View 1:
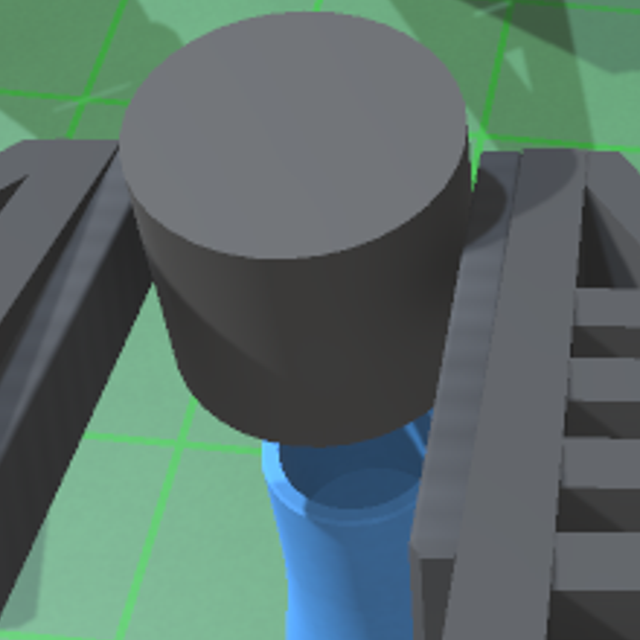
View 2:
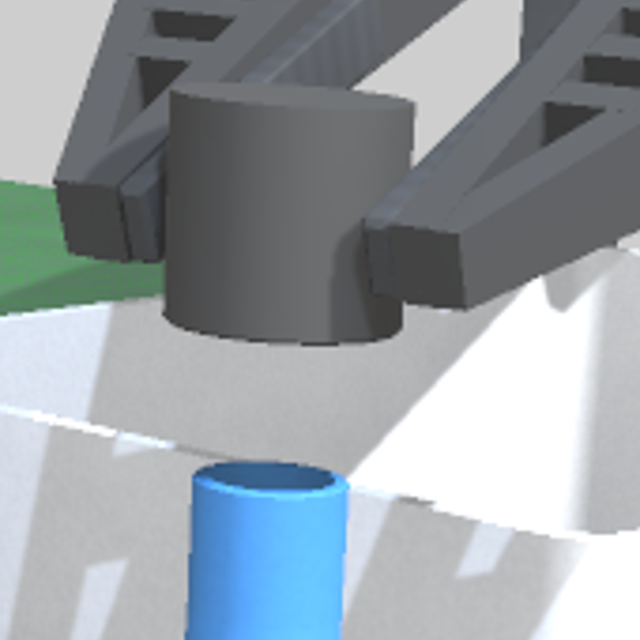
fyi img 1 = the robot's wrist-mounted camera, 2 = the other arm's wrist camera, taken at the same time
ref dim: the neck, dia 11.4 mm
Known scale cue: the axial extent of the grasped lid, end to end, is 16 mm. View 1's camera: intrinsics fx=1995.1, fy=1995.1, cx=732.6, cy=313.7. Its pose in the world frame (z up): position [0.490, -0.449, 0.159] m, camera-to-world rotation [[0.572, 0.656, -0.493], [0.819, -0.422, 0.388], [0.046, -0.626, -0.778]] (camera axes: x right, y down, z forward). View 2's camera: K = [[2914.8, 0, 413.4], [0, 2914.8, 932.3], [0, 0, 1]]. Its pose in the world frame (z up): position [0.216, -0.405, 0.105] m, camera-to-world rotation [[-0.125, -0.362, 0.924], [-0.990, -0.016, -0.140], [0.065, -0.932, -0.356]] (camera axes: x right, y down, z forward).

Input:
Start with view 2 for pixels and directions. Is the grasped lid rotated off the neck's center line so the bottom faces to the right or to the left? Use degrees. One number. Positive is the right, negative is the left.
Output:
+0.1

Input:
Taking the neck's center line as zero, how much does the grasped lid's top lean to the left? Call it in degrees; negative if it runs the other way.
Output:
+0.1

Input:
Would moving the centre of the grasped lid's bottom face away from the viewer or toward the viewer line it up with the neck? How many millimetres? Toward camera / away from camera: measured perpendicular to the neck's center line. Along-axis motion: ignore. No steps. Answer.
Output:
Away, 0.5 mm

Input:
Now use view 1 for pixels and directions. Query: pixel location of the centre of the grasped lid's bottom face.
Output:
(329, 325)

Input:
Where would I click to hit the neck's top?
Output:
(357, 443)

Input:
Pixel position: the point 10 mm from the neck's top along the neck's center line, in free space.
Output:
(339, 340)

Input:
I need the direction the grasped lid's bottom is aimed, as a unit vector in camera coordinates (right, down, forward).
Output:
[-0.05, 0.62, 0.78]

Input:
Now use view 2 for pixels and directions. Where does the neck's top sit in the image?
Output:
(271, 477)

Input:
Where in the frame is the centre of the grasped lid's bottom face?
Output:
(282, 325)

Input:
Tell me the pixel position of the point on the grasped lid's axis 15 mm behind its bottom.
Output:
(292, 106)

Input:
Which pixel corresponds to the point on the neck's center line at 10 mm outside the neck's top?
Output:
(277, 338)

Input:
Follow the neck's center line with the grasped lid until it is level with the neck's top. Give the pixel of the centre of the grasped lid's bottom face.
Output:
(274, 478)

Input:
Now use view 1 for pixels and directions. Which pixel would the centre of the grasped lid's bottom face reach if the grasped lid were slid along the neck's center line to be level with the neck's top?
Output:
(349, 439)

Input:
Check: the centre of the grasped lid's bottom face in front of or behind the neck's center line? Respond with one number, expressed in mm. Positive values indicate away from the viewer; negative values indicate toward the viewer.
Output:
+0.4

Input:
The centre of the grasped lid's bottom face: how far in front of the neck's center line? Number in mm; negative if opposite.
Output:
-0.4

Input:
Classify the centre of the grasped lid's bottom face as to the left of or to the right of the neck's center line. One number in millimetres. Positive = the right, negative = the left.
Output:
-0.4
